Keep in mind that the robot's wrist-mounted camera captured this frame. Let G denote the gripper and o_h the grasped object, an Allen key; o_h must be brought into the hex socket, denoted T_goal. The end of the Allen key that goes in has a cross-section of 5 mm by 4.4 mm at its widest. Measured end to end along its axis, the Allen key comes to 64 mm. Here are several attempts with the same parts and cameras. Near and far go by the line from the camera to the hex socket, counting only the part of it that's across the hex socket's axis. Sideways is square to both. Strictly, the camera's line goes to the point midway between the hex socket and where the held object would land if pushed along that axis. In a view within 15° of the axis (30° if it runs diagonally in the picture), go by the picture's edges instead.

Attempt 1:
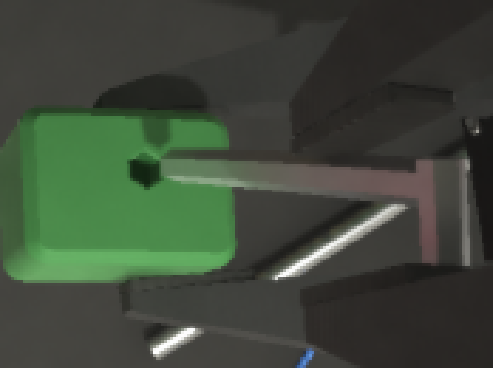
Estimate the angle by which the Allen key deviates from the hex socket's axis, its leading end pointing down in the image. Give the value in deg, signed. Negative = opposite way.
-14
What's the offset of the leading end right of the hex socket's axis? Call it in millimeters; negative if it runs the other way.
2.4
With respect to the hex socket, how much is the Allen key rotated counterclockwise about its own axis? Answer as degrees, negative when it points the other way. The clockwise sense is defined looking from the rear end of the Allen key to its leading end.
9
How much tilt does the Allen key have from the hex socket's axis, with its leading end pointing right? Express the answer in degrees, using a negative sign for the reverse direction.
-6
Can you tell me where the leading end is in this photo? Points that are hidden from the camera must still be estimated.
(173, 164)

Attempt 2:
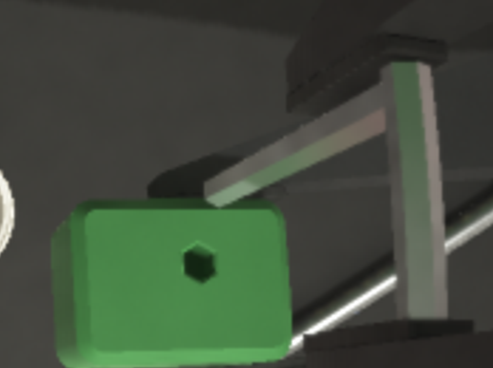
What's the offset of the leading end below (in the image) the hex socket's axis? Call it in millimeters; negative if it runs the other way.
-7.9
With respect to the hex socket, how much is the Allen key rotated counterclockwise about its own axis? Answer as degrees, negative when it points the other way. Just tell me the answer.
-1
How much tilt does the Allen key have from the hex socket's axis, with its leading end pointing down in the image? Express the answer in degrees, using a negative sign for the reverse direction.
-2
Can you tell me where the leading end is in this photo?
(217, 191)

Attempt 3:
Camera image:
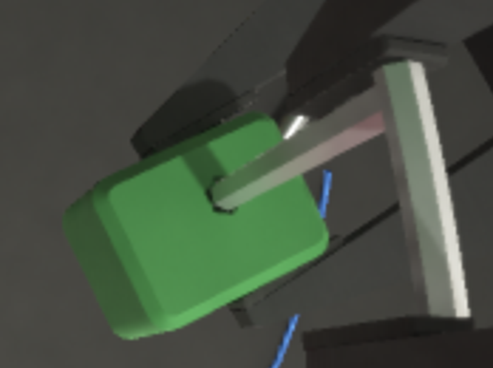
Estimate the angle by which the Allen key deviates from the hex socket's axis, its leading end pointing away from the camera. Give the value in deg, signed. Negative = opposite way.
6
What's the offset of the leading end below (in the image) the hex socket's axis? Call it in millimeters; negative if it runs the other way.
0.0
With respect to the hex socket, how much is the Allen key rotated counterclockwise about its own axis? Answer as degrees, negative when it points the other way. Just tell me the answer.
-17
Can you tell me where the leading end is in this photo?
(224, 194)

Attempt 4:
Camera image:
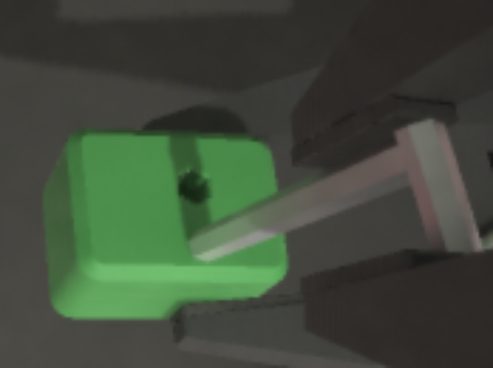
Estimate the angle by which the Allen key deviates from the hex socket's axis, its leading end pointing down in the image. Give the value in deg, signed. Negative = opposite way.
-10
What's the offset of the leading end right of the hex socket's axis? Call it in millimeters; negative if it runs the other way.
0.1
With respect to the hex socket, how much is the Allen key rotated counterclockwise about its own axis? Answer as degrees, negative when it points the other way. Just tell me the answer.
16
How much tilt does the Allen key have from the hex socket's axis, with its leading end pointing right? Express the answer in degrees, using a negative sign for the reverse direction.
-1
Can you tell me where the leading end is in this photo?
(202, 246)

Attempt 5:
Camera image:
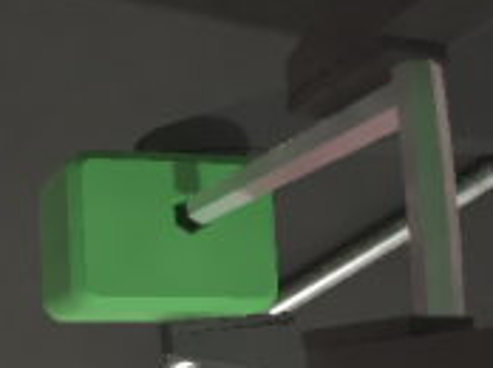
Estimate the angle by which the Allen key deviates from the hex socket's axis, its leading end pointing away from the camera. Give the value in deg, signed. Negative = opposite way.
0
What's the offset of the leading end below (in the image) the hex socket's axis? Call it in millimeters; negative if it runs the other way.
0.0
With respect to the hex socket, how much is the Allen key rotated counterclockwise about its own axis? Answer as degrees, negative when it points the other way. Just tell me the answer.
0
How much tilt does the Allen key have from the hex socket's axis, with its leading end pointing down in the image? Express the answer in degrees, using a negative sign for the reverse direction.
0
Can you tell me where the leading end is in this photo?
(200, 208)

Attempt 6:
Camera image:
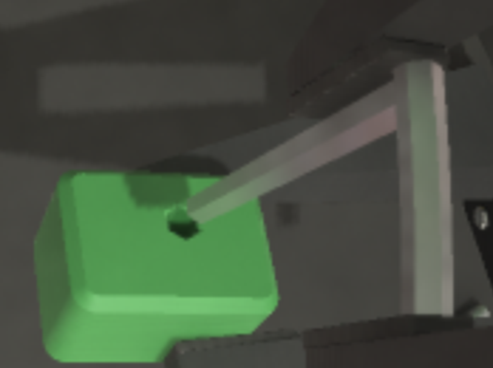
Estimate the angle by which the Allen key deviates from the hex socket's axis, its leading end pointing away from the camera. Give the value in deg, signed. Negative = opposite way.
15
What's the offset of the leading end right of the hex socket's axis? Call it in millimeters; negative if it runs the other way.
1.1
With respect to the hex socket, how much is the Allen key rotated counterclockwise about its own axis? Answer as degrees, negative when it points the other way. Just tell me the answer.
-4
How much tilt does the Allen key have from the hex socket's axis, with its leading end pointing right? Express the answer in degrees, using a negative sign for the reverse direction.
-11
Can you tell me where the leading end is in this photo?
(200, 208)

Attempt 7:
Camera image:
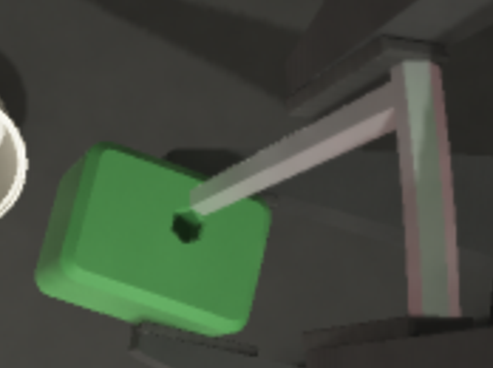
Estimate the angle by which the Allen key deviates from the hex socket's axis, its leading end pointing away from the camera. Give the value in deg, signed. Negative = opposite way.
1
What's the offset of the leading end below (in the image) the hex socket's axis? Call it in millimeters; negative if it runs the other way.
-2.4
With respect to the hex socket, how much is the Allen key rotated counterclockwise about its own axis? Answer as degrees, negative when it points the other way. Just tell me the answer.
17
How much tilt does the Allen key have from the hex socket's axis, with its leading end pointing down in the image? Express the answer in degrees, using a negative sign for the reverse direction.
-1
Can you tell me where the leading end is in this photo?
(202, 199)

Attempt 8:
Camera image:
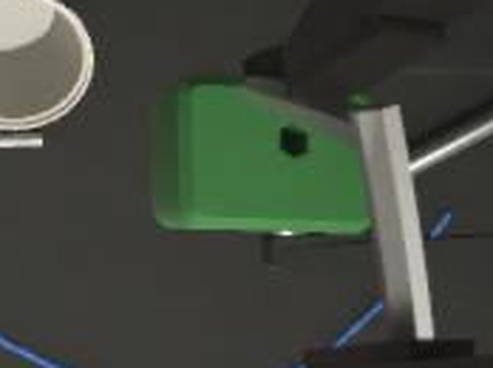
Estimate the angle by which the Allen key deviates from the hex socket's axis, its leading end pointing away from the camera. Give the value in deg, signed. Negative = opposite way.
10
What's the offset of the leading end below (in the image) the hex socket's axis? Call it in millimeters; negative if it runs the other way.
-9.1
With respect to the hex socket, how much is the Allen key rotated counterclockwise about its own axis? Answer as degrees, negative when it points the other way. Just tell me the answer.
15
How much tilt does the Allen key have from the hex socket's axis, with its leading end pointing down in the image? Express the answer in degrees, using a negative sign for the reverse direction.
-8
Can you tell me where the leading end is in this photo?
(253, 91)
